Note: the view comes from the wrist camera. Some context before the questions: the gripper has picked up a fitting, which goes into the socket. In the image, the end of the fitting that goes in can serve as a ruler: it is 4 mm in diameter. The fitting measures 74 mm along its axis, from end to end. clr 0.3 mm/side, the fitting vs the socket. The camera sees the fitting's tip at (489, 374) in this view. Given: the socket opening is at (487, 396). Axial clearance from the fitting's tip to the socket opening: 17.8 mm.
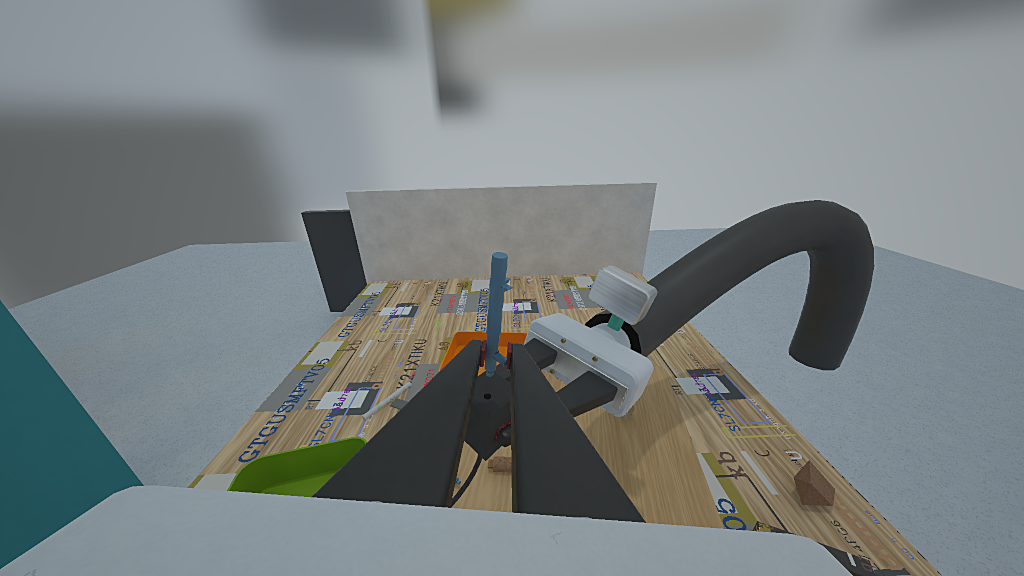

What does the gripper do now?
It's lined up and straight, so guide it straight in.
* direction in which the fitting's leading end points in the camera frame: [-0.10, 0.86, 0.49]
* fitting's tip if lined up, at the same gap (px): (489, 374)
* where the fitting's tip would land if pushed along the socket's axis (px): (487, 396)
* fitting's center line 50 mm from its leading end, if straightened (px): (496, 299)
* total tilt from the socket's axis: 0°
